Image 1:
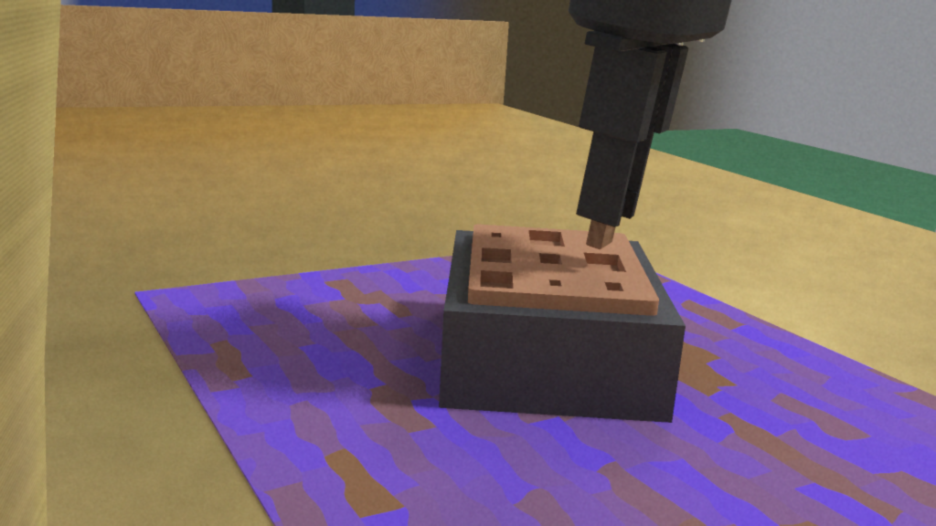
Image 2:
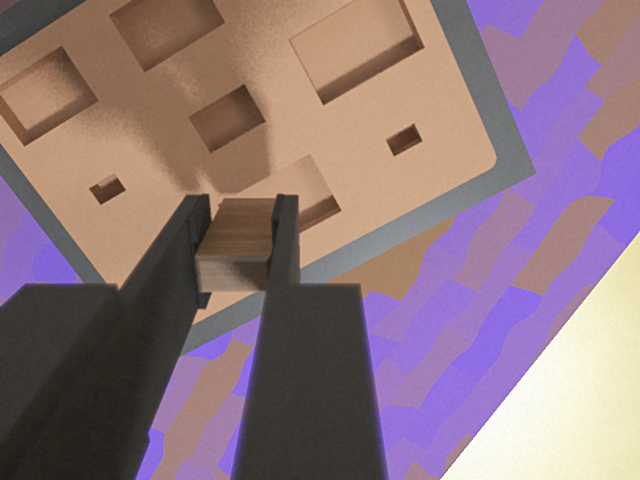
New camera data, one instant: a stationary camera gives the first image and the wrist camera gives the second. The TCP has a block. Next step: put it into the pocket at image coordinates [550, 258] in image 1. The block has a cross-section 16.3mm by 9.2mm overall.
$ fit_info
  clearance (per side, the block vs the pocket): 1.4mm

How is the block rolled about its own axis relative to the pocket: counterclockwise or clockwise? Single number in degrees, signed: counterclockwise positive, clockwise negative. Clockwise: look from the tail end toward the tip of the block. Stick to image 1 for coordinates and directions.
-29

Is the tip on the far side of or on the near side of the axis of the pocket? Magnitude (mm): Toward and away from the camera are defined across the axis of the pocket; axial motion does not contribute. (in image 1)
Near side, 2 mm

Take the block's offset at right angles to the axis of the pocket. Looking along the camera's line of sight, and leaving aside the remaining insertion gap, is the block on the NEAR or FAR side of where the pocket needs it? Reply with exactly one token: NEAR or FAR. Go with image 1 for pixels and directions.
NEAR

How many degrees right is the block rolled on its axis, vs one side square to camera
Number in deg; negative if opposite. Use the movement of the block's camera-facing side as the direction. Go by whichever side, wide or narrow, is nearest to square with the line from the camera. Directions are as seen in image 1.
-19

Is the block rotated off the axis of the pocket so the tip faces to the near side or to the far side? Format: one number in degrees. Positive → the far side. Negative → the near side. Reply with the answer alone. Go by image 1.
4

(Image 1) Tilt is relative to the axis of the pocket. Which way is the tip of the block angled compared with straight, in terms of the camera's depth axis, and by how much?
Away from the camera, 4°

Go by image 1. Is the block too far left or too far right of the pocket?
right

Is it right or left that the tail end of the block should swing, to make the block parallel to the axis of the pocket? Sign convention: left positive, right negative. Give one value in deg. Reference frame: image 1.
6

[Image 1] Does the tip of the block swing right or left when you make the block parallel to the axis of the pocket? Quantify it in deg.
Right, 6 deg
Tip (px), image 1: (598, 244)
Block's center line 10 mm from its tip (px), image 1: (602, 227)
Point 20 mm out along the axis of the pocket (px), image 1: (553, 224)
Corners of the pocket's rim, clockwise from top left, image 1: (538, 253), (559, 254), (562, 264), (540, 263)
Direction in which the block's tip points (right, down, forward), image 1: [-0.15, 0.91, 0.38]
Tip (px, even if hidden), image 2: (254, 212)
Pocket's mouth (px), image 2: (227, 119)
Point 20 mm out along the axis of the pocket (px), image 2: (214, 125)
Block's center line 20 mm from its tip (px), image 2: (244, 242)
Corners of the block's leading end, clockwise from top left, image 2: (228, 200), (279, 200), (280, 223), (230, 223)
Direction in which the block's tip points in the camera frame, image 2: [0.00, -0.43, 0.90]
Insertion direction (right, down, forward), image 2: [-0.02, -0.32, 0.95]
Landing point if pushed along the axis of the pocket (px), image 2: (258, 202)
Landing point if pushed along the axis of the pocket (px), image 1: (596, 264)

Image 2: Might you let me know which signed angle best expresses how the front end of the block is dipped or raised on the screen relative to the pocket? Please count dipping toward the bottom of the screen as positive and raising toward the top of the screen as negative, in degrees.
-7°

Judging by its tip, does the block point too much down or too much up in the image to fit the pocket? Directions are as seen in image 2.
up
